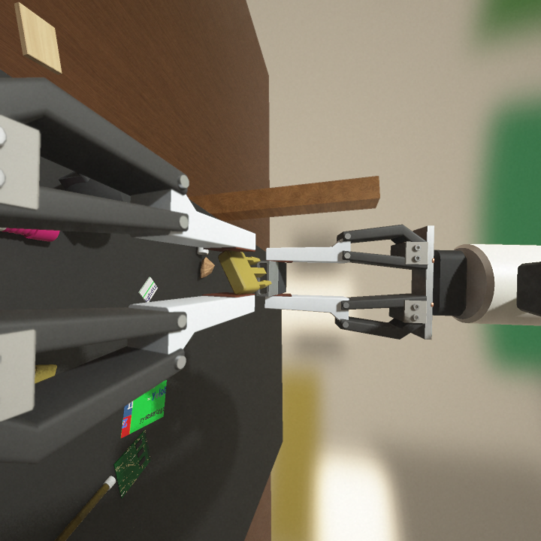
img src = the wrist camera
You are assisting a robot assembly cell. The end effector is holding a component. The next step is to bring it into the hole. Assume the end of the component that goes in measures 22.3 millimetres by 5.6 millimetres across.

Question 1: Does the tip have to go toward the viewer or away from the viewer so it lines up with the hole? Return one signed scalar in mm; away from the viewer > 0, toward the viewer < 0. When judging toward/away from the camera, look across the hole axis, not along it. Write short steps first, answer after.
Tip at (262, 272), hole at (262, 278)
Gap along the axis ≈ 13.0 mm
Pushed straight in, it lands at (268, 272)
Its miss has a component of 6.0 px toward the viewer
Scale that way ≈ 1.26 px/mm
Offset = 6.0 / 1.26 = 4.8 mm
Final answer: 4.8
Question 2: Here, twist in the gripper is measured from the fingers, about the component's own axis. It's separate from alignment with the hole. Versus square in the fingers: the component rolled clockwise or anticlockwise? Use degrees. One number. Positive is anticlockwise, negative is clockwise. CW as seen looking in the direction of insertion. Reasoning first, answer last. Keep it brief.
Across its tip, its midline runs from (256, 260) to (268, 285)
Square in the fingers, that would run from (262, 258) to (262, 287)
So it's rolled about 30° anticlockwise
Final answer: 30
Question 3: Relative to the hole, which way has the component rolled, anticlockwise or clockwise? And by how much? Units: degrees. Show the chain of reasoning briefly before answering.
Across its tip, its midline runs from (256, 260) to (268, 285)
Matched to the hole, that would run from (262, 258) to (262, 287)
So it's rolled about 30° anticlockwise
Final answer: 30 degrees anticlockwise
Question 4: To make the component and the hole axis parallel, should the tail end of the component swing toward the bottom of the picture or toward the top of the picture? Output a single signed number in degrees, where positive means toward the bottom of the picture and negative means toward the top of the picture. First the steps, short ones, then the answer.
Tip at (262, 272)
30 mm back along its center line: (239, 272)
If it were straight, that would be at (243, 272)
The difference has a component of 0.3 px toward the top of the picture
At about 1.7 px/mm, that's 0.3 / 1.7 = 0.2 mm
Its tail end leans asin(0.2 / 30) = 0° that way
Final answer: 0
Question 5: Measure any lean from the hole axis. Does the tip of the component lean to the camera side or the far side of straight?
It leans to the camera side, by 5°.
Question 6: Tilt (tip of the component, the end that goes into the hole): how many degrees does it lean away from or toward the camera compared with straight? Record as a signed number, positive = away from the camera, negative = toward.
-5°
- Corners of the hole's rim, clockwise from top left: (258, 262), (267, 262), (266, 294), (258, 294)
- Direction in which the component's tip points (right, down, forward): [0.42, 0.01, 0.91]
